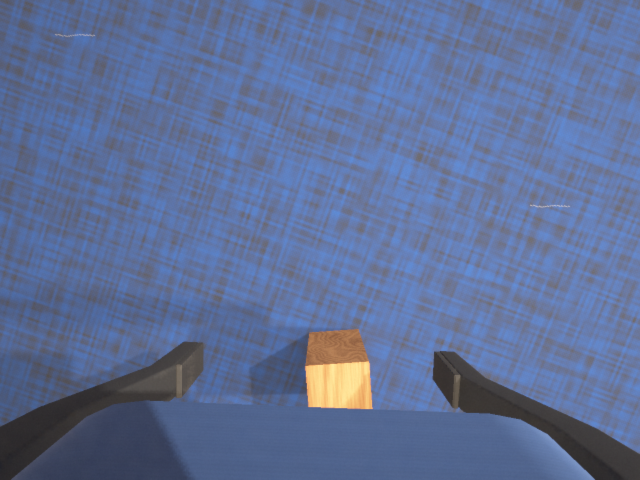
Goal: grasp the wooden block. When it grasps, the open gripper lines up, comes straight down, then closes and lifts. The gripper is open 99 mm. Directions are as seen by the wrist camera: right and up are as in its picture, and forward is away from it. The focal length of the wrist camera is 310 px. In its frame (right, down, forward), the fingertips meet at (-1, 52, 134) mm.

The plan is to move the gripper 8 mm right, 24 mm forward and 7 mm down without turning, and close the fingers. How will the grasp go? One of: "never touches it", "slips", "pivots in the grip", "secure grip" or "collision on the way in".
secure grip

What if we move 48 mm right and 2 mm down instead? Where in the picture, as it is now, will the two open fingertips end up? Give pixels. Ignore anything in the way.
(315, 362) and (544, 370)

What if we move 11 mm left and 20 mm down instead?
(179, 402) and (408, 411)
